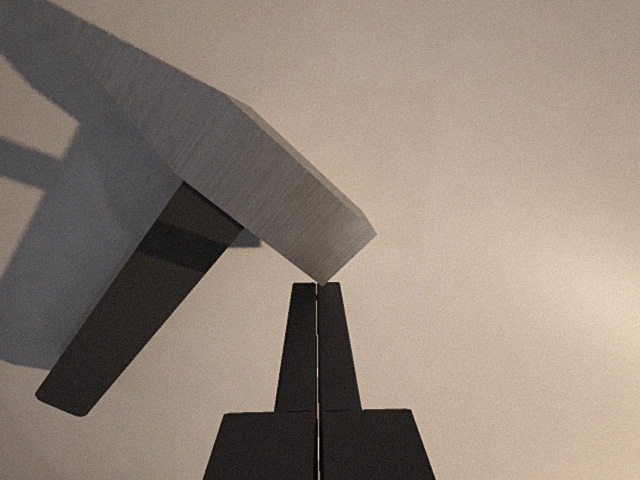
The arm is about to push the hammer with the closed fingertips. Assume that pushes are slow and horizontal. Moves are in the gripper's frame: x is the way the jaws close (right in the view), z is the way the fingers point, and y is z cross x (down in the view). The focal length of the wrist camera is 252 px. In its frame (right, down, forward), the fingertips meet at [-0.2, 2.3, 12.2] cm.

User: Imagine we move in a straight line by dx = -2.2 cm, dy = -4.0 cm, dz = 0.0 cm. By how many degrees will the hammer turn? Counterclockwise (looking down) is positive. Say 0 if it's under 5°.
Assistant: 16

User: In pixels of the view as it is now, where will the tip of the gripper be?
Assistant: [263, 208]
